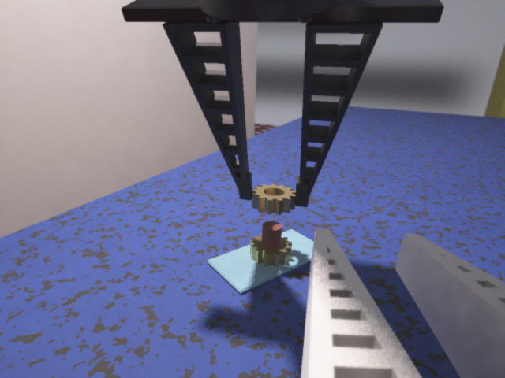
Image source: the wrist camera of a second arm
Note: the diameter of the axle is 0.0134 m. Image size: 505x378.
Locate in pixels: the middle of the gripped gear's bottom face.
(273, 205)

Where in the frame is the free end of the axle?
(272, 225)

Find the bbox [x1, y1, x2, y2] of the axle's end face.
[262, 221, 282, 230]

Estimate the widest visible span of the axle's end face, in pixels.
20 px

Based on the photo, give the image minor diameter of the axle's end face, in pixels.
9 px

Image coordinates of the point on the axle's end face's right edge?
(282, 226)

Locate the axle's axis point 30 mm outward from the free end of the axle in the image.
(274, 183)

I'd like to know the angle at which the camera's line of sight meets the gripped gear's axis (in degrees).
66°

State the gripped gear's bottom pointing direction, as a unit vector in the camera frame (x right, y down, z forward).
[-0.03, 0.93, 0.36]

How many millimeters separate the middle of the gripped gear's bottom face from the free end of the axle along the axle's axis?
15.0 mm

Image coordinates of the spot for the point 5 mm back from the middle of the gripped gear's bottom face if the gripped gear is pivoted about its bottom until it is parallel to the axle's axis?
(273, 198)

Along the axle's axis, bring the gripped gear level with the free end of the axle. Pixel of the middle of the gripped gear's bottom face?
(272, 225)

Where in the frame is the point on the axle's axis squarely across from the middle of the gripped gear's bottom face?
(273, 205)
